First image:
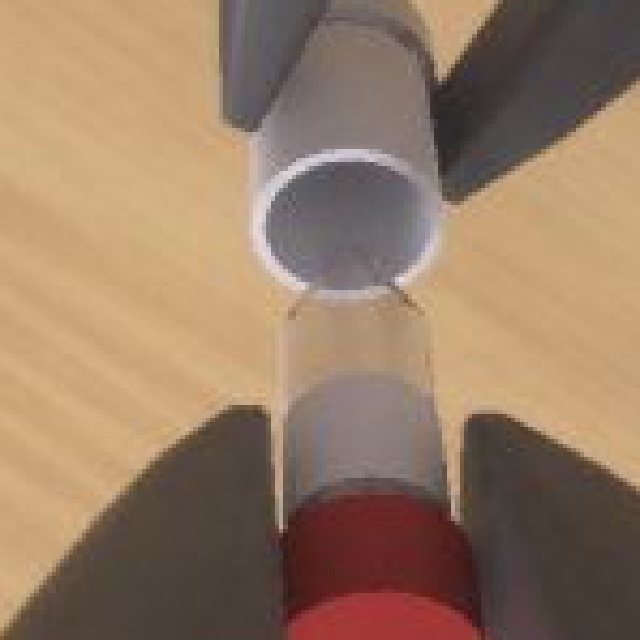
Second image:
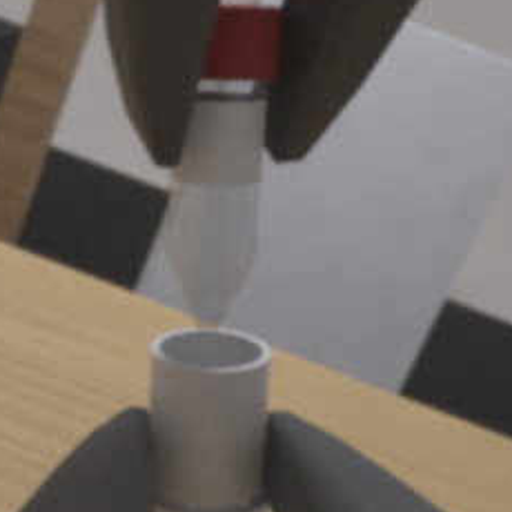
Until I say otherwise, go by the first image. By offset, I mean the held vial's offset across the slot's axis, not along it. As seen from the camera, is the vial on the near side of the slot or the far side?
far
